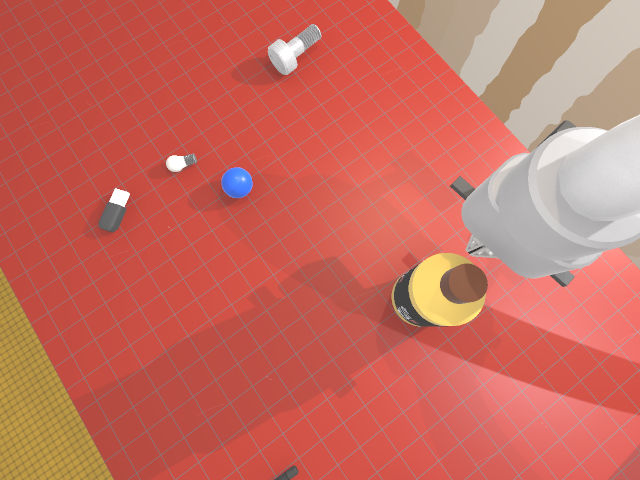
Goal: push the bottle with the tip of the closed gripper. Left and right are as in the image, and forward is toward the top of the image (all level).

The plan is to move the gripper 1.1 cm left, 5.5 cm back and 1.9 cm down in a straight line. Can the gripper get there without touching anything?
No.
